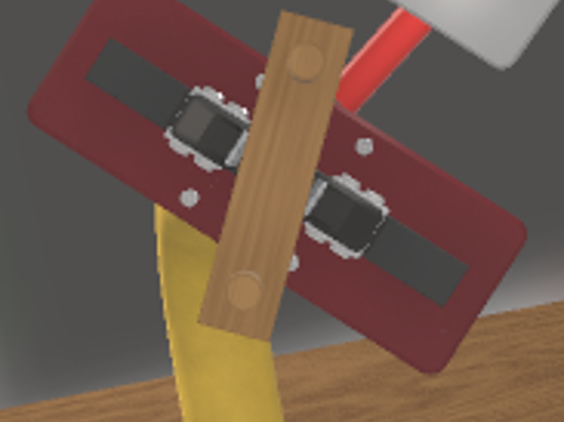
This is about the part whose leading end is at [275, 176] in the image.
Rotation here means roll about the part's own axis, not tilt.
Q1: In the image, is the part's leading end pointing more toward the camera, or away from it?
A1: toward
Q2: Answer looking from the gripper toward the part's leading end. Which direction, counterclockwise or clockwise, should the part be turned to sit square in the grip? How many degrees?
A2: counterclockwise, 17.5 deg
